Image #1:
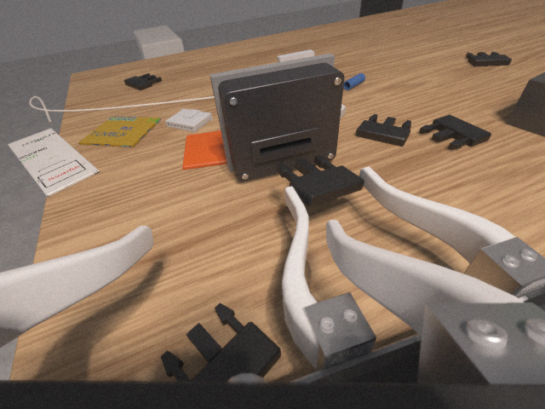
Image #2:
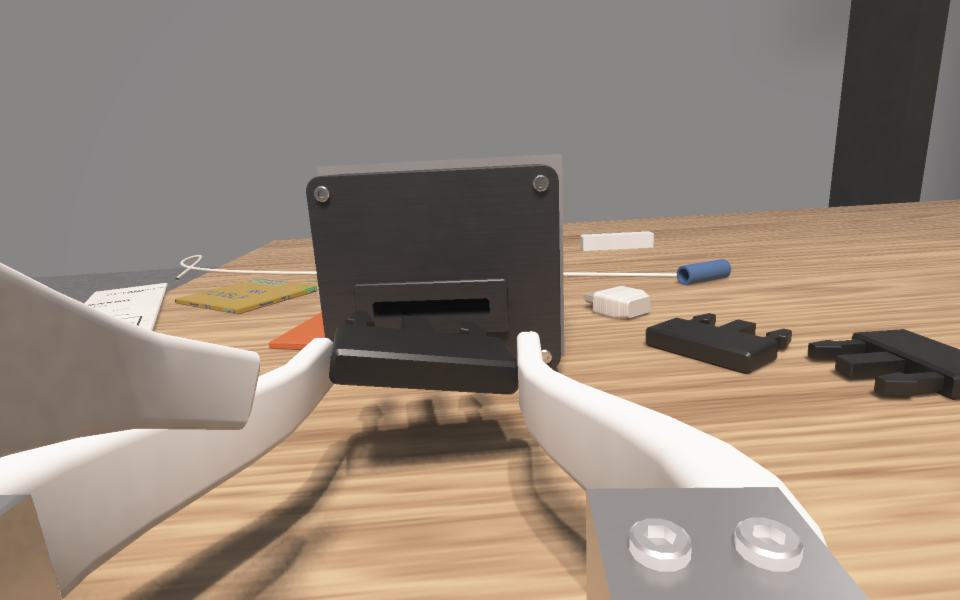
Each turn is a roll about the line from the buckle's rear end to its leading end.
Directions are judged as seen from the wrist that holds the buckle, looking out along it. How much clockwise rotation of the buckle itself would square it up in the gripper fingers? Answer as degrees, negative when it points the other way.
-12
